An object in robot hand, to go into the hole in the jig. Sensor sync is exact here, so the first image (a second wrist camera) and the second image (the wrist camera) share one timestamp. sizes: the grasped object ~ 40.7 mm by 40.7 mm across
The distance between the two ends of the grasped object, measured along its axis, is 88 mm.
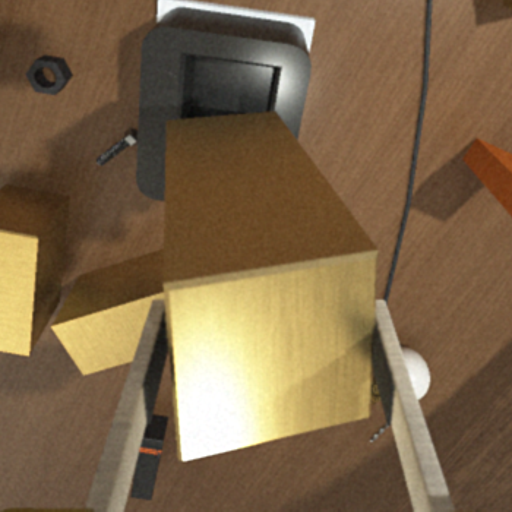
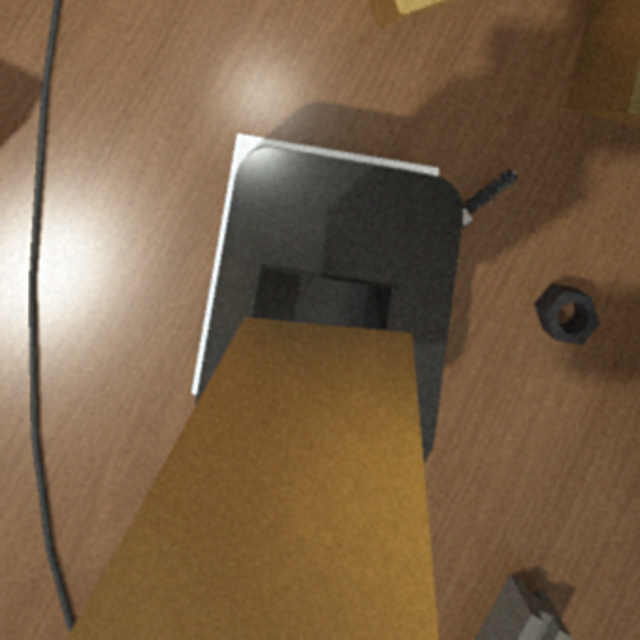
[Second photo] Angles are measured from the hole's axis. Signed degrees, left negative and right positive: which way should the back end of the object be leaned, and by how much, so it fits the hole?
+15.0°
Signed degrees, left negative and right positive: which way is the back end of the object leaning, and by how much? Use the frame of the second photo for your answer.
-15.0°
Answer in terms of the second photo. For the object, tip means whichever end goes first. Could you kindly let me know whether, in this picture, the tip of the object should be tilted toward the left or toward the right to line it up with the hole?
The tip should be tilted toward the left.
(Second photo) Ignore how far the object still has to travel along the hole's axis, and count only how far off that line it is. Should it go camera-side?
No.
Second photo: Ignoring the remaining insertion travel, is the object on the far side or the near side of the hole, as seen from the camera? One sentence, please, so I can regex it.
It is on the near side.
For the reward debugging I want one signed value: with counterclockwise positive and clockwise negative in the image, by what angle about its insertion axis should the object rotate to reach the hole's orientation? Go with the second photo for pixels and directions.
-8.5°
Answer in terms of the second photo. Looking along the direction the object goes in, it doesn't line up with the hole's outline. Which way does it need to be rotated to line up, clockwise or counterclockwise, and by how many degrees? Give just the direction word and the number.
clockwise 8.5
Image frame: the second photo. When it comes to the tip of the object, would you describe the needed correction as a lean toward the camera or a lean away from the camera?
Away
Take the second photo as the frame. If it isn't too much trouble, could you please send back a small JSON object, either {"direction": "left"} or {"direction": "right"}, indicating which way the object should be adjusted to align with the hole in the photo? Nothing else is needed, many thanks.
{"direction": "right"}
